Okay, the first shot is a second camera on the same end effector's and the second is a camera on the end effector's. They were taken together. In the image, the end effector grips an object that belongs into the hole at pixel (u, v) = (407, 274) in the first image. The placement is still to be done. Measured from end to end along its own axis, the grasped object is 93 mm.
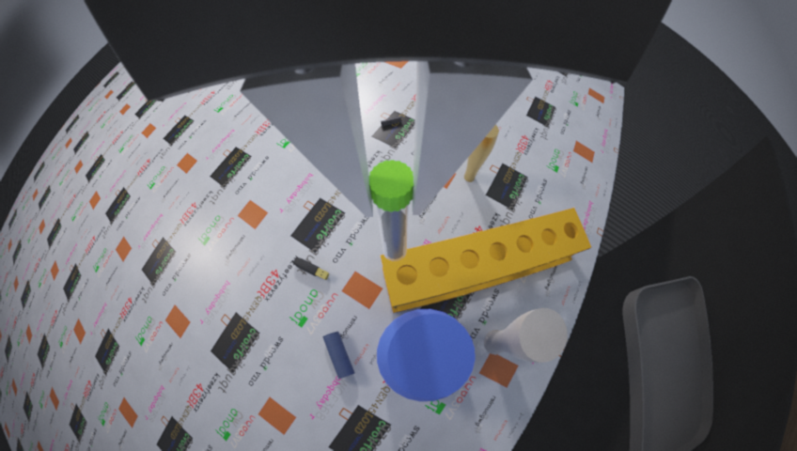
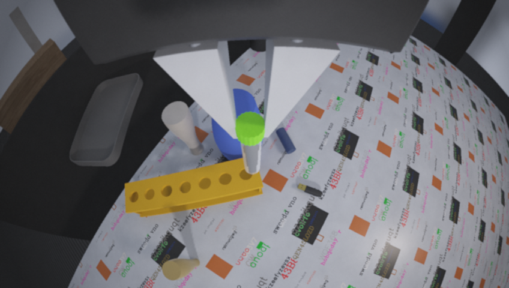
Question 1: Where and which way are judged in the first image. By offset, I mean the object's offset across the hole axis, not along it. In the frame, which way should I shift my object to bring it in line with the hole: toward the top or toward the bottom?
bottom
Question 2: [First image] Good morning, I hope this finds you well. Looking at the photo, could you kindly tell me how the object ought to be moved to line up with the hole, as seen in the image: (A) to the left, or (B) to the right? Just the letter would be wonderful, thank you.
B
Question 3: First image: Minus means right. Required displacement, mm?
-10.1 mm
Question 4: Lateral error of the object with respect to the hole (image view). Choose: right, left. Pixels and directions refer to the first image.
Left
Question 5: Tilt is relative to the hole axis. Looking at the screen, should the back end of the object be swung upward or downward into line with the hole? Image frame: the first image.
downward
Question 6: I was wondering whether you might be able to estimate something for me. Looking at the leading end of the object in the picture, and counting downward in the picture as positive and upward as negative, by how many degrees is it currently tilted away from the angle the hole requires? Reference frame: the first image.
+2°
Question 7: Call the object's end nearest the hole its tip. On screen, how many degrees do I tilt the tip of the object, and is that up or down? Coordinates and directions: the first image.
2°, up
